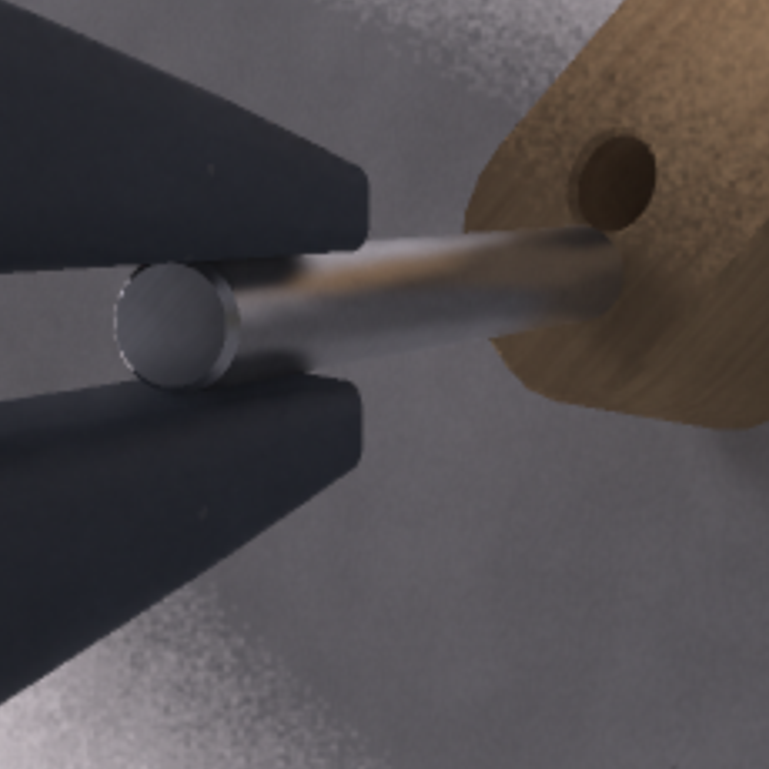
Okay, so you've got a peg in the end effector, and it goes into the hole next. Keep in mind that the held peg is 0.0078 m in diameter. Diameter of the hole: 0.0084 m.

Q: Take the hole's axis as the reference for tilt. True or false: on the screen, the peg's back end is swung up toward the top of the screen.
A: False

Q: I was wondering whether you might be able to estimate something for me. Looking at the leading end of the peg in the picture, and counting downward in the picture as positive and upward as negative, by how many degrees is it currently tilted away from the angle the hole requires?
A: -10°

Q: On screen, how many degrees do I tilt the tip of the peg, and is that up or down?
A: 10°, down

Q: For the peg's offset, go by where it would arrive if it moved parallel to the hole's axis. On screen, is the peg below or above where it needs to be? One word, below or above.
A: below

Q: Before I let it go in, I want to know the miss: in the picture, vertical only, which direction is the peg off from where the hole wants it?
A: Down

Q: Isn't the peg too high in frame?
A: No

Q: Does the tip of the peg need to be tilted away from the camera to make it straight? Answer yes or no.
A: no

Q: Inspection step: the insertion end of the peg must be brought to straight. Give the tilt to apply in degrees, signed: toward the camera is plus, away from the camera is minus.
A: 19°
